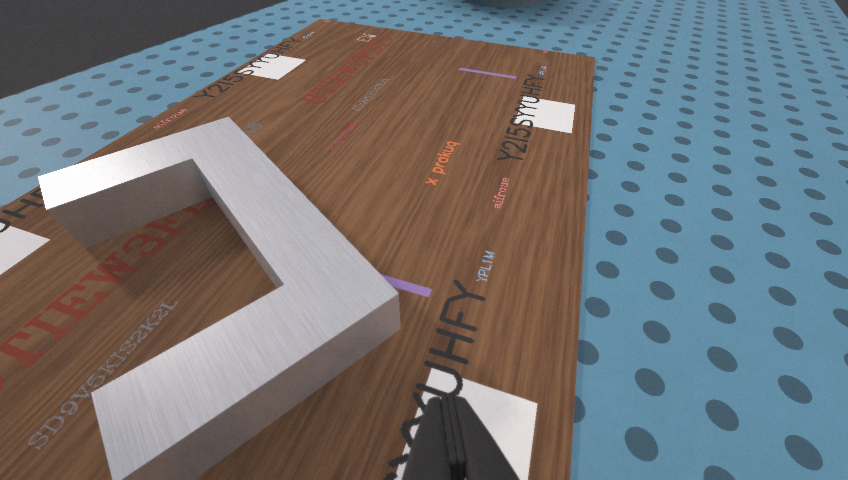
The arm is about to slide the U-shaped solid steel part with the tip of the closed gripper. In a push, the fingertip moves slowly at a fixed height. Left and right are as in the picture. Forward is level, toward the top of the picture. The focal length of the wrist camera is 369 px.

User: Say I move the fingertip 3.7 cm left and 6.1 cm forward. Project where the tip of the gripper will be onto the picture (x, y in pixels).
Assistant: (352, 252)

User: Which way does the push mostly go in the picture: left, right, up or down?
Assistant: up

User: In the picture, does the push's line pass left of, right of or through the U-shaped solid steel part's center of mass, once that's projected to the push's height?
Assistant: Right of it

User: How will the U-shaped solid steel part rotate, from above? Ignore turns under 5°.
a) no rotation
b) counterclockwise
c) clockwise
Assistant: b
